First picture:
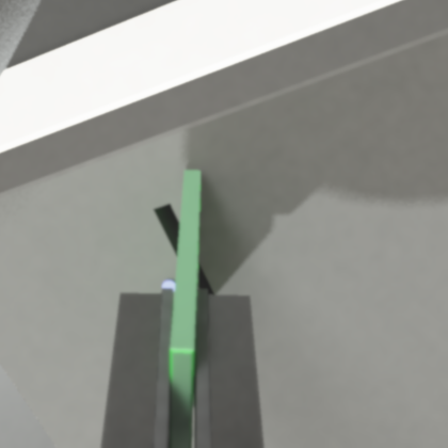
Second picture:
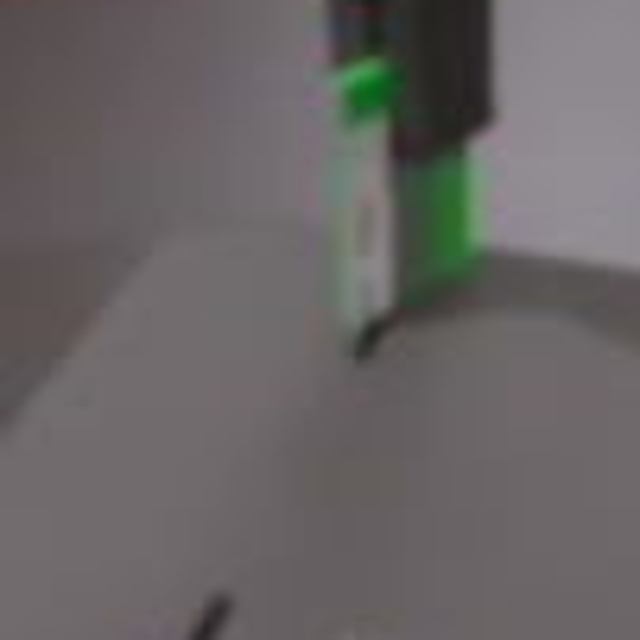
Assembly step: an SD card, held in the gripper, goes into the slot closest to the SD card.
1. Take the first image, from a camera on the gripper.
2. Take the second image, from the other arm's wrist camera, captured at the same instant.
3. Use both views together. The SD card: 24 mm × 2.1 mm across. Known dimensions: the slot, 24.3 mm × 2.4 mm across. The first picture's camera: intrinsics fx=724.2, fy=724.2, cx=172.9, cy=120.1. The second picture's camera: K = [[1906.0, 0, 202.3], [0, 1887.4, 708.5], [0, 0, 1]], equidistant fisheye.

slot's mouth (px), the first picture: (196, 276)
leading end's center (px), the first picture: (190, 247)
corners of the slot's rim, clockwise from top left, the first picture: (153, 209), (170, 203), (235, 337), (220, 342)
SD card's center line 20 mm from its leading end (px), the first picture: (185, 355)
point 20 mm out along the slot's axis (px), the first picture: (196, 385)
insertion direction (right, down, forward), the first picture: [0.03, -0.42, 0.91]
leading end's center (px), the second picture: (405, 292)
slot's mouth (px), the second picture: (385, 312)
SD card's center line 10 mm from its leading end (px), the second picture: (404, 220)
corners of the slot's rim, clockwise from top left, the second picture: (400, 267), (419, 269), (368, 361), (348, 358)
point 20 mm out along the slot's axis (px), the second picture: (387, 163)
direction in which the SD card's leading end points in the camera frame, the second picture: [0.06, 0.76, 0.65]
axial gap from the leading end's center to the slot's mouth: 0.3 mm
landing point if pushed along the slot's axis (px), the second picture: (405, 295)
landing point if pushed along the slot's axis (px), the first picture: (191, 245)
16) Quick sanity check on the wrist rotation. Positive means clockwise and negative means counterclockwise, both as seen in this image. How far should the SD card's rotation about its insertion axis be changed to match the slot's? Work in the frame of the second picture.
-23°
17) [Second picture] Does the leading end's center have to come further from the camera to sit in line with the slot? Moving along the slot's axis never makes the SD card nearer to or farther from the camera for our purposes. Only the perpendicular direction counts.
no
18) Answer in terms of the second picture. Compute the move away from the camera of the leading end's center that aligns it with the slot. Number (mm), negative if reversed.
-4.5
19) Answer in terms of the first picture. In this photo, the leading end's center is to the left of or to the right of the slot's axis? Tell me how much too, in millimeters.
left, 0.7 mm
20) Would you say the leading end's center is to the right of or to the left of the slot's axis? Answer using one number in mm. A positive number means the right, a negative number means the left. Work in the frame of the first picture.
-0.7
